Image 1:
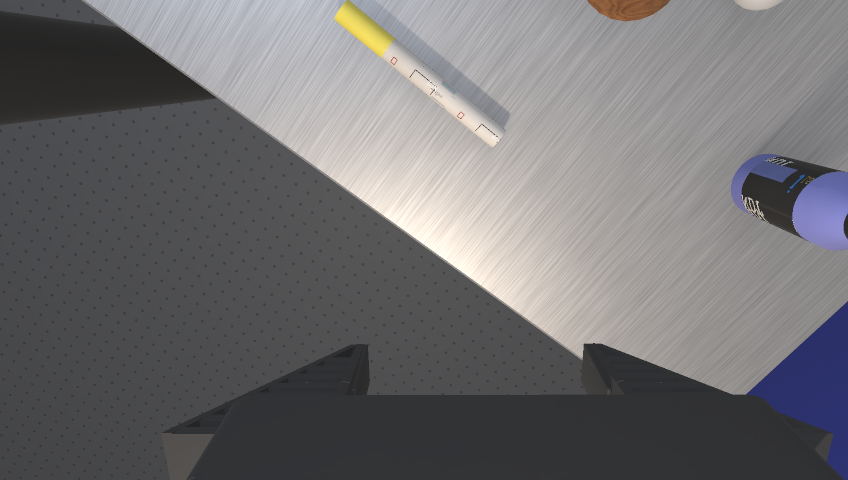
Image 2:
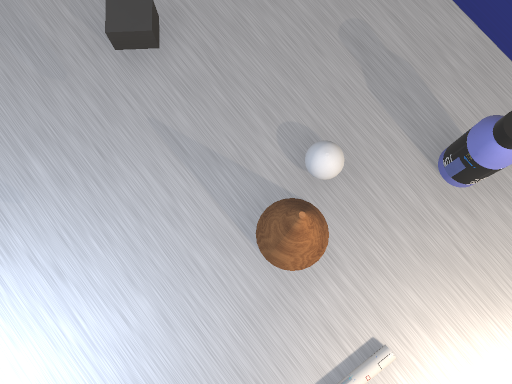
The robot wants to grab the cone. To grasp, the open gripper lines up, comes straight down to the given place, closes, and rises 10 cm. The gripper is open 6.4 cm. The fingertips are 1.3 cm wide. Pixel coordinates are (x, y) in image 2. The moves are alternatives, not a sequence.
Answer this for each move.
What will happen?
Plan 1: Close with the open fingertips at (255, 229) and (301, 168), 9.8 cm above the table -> The fingers miss it, and close on air.
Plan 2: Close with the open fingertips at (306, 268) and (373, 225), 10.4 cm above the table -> The fingers miss it, and close on air.
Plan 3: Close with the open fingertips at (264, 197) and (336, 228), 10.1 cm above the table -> It's held firmly, and lifts cleanly.
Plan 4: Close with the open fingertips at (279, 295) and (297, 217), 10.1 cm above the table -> A finger hits the cone on the way in.
